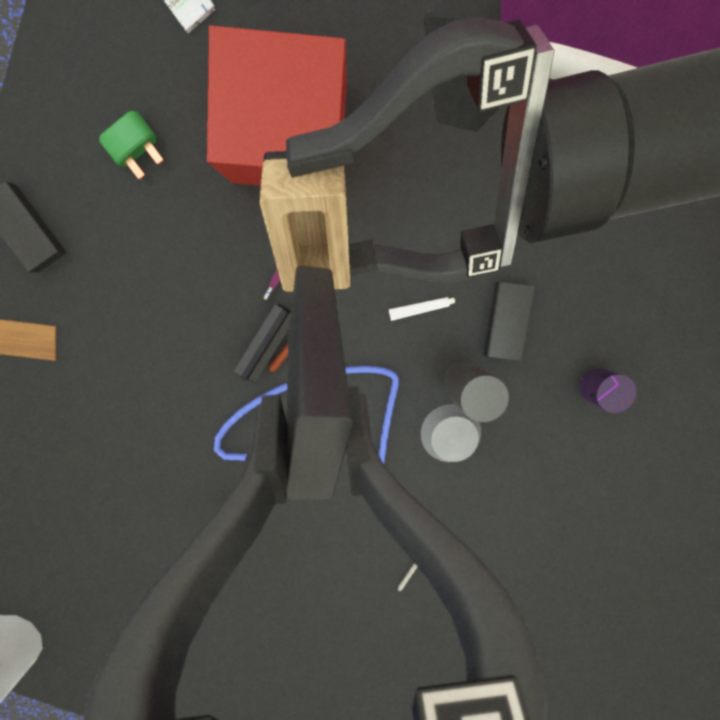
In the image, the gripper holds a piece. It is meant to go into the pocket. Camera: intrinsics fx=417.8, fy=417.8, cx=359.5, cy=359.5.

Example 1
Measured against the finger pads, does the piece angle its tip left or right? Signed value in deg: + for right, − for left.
-1
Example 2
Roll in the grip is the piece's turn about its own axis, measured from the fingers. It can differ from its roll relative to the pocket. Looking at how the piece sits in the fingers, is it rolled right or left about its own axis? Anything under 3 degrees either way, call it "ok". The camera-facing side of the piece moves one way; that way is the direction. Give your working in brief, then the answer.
Across its tip, its midline runs from (291, 305) to (326, 308)
Square in the fingers, that would run from (291, 308) to (326, 305)
So it's rolled about 14° right
So: right
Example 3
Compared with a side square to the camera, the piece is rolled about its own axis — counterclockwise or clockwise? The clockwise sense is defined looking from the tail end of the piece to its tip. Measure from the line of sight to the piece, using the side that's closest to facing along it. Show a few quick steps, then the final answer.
Across its tip, its midline runs from (291, 305) to (326, 308)
Square to the camera, that would run from (291, 307) to (326, 306)
So it's rolled about 9° clockwise
So: clockwise
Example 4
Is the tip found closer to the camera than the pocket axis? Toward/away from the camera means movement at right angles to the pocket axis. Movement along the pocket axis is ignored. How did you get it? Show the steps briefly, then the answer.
Tip at (309, 307), pocket at (310, 249)
Gap along the axis ≈ 27.8 mm
Pushed straight in, it lands at (309, 254)
Its miss has a component of 4.6 px farther from the camera
Scale that way ≈ 1.7 px/mm
Offset = 4.6 / 1.7 = 2.7 mm
So: no
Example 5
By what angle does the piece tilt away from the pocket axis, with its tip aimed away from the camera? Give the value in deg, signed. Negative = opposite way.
+19
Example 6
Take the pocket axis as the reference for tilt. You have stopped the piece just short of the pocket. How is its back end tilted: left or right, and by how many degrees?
Right, 2°
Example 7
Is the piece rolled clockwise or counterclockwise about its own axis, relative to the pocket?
clockwise
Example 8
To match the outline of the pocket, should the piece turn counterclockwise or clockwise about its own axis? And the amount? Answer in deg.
counterclockwise, 14 degrees
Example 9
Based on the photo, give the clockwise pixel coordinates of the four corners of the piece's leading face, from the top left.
(295, 264), (333, 268), (320, 343), (287, 341)
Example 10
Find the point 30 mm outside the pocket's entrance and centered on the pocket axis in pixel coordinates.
(310, 307)
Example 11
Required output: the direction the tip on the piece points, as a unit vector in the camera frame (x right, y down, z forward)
[-0.12, -0.66, 0.75]
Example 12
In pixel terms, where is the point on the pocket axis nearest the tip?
(310, 302)
